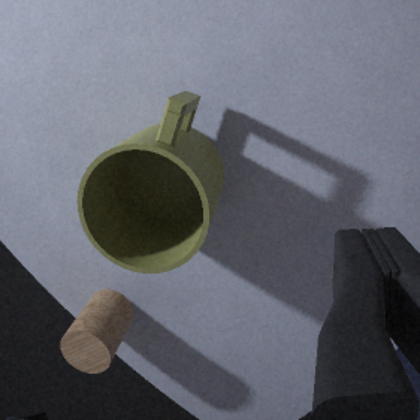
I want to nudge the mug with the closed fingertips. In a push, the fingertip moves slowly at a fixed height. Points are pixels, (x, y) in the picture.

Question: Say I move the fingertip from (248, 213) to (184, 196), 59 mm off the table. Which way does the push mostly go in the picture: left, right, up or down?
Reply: left

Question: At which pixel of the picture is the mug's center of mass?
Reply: (162, 180)

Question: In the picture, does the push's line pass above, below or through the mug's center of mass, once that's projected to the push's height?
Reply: Through it

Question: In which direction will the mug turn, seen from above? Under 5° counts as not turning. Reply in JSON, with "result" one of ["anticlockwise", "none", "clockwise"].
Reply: {"result": "none"}
